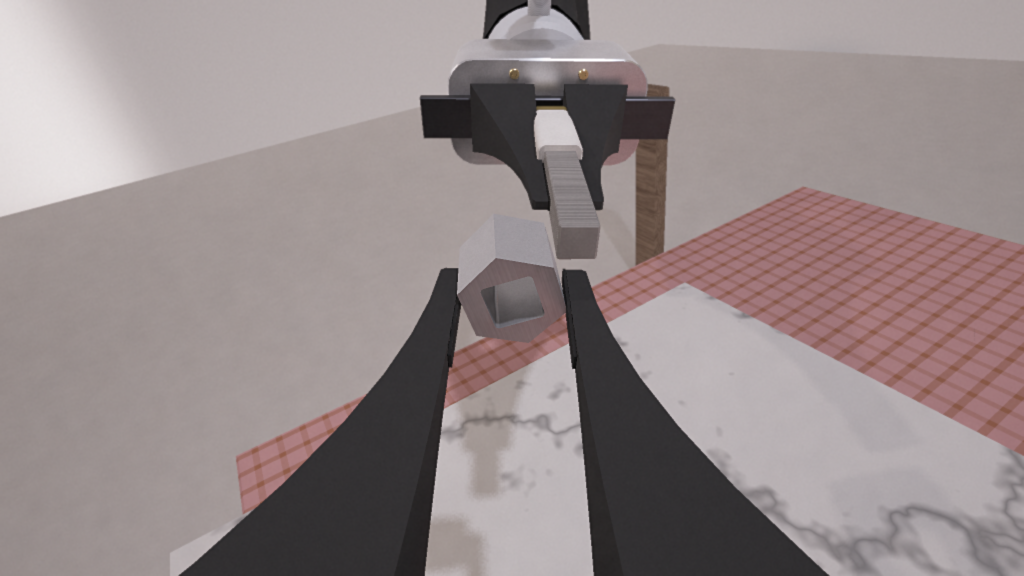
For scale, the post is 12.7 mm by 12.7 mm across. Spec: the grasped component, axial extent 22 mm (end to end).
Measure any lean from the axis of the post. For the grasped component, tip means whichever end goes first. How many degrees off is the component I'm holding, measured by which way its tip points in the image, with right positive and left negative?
-2°
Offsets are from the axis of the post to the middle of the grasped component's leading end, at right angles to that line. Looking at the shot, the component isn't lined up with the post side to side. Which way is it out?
Left
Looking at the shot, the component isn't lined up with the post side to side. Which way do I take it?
Right
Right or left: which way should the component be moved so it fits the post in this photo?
right
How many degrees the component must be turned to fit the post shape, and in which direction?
17° clockwise
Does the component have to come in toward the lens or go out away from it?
out
